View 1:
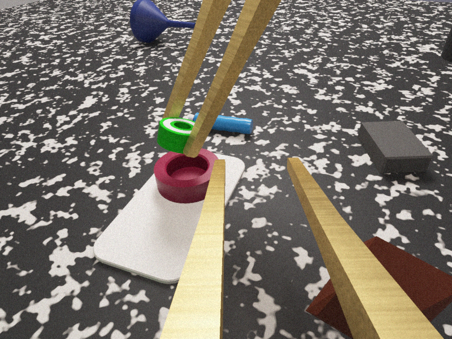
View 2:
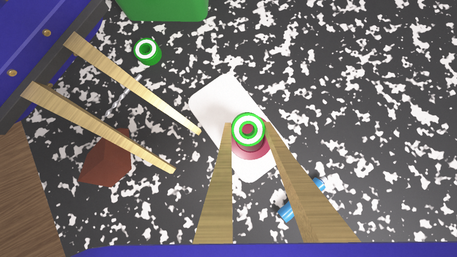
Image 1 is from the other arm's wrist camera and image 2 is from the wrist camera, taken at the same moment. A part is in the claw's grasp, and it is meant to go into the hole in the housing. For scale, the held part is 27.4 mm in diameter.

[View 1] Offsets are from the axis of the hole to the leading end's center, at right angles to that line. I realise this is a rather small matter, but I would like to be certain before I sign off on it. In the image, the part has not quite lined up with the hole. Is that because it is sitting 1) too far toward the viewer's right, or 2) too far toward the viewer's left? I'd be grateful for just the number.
2

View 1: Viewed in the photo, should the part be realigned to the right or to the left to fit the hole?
Right

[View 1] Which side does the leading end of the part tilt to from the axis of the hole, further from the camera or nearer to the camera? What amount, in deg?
nearer, 8 degrees

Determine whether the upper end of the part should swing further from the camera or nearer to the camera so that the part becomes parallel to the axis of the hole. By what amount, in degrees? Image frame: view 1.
nearer, 8 degrees

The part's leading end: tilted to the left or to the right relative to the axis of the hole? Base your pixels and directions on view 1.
left

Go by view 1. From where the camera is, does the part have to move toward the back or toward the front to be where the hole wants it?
back
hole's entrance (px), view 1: [187, 165]
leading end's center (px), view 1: [179, 143]
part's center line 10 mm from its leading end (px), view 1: [182, 128]
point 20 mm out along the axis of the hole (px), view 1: [183, 140]
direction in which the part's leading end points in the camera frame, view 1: [-0.22, 0.87, 0.45]
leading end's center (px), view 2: [247, 127]
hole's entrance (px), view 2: [250, 136]
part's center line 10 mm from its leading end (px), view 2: [248, 129]
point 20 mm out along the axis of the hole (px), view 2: [252, 133]
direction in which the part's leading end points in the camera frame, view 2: [0.02, -0.15, 0.99]
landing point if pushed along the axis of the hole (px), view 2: [245, 131]
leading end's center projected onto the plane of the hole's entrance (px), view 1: [183, 171]

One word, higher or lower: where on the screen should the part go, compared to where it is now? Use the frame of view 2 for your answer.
lower

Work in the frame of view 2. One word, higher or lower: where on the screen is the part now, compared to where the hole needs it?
higher
